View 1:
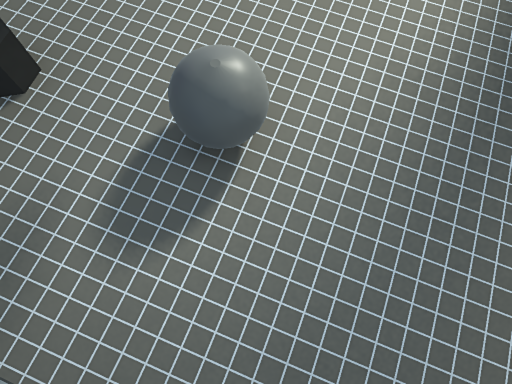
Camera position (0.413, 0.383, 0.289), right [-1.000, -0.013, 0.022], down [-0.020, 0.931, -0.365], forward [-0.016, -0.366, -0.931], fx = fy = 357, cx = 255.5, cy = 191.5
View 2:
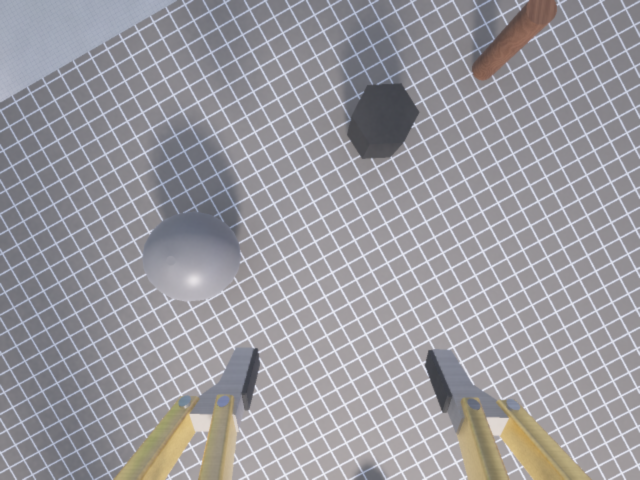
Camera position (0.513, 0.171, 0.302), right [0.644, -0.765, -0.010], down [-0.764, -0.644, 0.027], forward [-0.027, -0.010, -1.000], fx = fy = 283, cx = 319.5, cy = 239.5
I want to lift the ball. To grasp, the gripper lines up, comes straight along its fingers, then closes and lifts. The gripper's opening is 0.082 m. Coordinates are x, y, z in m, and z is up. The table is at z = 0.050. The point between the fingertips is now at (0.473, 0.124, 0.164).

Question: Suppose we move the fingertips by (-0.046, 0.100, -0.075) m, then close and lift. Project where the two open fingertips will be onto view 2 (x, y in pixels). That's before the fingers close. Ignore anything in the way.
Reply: (141, 274) and (249, 275)

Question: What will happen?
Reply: It's held firmly, and lifts cleanly.

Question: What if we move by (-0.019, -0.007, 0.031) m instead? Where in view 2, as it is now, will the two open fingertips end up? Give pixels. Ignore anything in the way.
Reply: (223, 437) and (437, 440)

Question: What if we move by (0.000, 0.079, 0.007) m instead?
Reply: (126, 254) and (302, 255)
